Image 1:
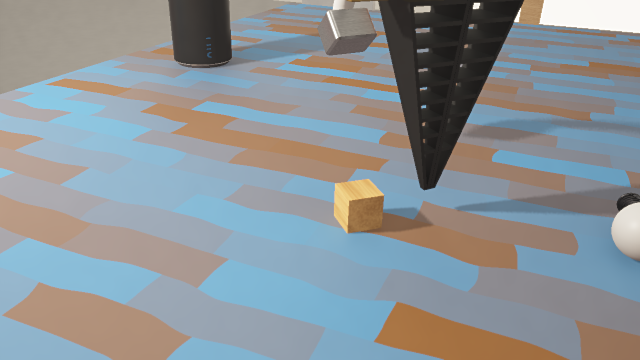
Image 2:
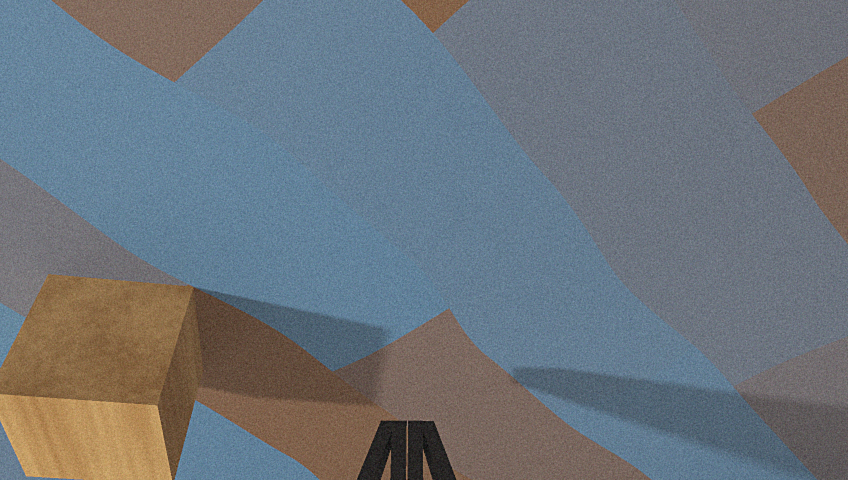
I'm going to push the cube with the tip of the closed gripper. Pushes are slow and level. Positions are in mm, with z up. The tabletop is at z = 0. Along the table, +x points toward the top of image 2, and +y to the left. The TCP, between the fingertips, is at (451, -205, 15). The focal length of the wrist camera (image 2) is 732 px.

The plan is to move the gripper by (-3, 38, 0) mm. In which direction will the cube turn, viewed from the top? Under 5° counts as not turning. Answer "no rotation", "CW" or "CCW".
CW
